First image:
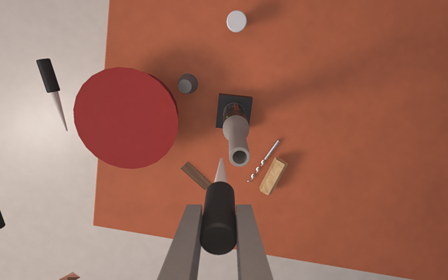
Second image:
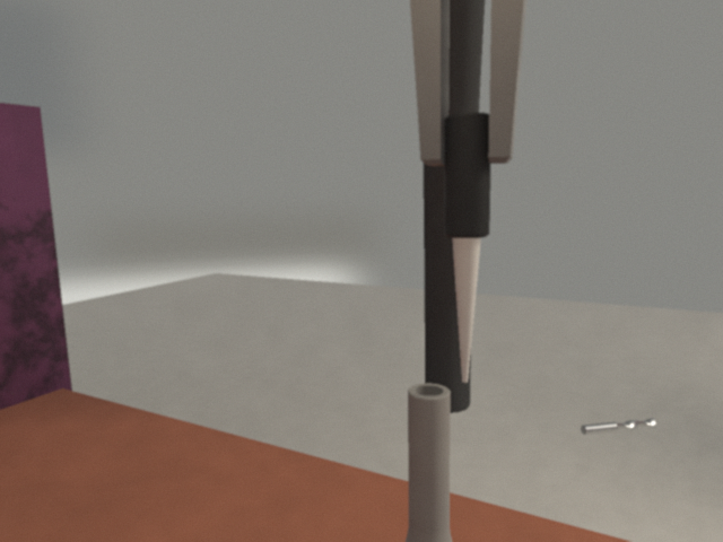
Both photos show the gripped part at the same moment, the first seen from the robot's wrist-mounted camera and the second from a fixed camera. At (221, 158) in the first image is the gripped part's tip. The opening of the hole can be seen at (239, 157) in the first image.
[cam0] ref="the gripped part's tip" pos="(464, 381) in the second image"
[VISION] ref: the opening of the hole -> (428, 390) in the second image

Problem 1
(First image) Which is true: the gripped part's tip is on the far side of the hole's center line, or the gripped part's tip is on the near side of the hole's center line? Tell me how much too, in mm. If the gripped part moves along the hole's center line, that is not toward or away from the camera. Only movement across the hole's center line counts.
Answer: near side, 1 mm
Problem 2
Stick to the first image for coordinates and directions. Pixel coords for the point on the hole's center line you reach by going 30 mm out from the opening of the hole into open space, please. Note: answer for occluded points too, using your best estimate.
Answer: (241, 174)
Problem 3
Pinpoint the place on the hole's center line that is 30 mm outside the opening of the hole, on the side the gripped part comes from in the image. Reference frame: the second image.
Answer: (428, 311)
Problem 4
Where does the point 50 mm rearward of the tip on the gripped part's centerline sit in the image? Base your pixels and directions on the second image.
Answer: (466, 242)
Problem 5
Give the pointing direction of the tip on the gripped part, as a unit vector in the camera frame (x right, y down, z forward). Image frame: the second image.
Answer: [0.02, 0.99, 0.16]
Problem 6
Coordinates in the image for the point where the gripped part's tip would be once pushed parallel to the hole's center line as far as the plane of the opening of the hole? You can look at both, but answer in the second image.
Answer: (464, 394)
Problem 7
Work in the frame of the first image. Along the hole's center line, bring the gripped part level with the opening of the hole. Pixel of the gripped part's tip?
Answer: (221, 156)
